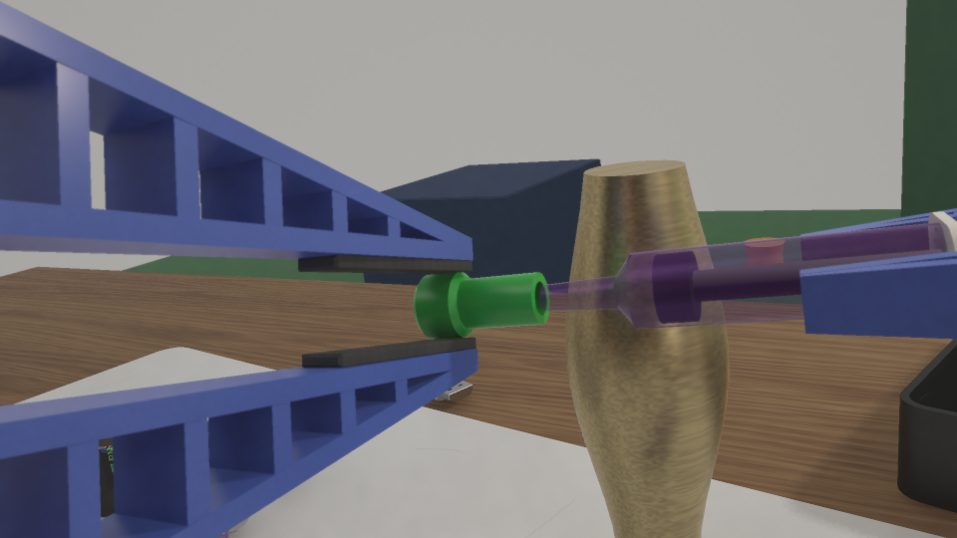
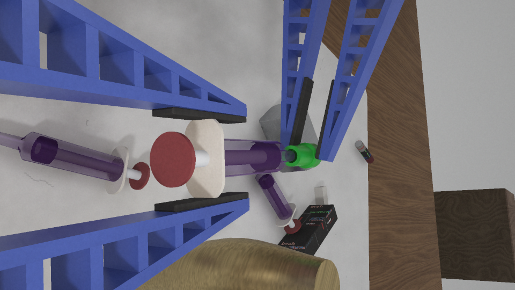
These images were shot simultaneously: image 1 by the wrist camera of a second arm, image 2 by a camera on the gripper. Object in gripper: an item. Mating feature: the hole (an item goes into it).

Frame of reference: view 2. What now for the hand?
It's lined up and straight, so push it straight in.
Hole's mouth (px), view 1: [540, 298]
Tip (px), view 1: [544, 298]
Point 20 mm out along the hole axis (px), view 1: [649, 289]
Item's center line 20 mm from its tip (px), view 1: [653, 289]
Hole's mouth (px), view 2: [291, 155]
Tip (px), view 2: [290, 155]
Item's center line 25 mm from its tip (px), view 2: [263, 156]
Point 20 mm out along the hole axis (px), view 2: [270, 156]
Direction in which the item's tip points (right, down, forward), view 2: [0.50, 0.01, 0.87]
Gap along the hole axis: 0.7 mm
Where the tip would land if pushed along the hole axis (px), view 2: [291, 155]
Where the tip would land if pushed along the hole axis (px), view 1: [540, 298]
